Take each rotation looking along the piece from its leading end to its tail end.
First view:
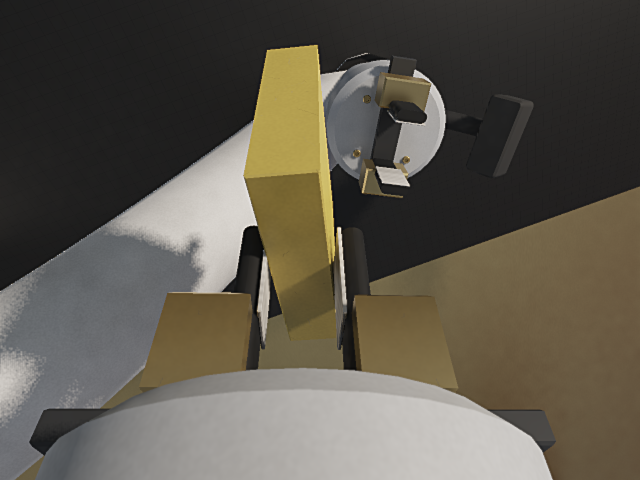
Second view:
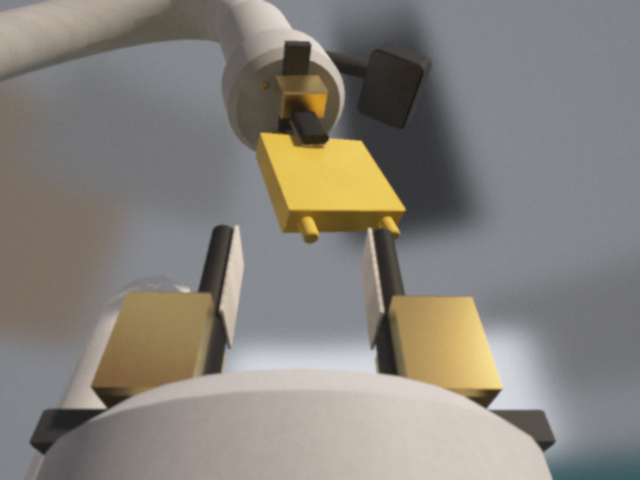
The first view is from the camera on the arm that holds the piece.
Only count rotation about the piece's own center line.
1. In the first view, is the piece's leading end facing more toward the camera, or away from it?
away

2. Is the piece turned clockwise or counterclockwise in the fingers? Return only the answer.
clockwise
